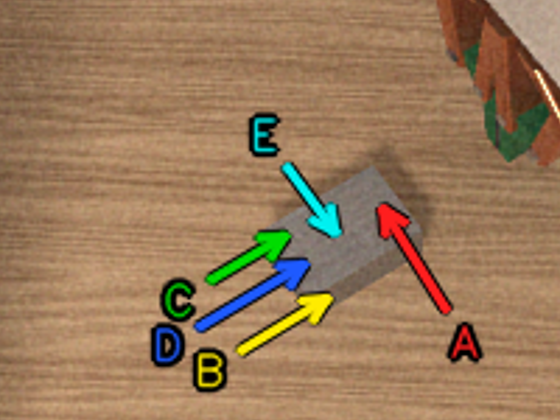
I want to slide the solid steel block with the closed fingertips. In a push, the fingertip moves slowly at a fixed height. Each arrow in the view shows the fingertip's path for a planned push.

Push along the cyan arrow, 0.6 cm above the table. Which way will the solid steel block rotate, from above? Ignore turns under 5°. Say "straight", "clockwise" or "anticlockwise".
straight

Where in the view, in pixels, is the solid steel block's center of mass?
(343, 241)

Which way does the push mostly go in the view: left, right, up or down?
down

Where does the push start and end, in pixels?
From (287, 167) to (335, 231)
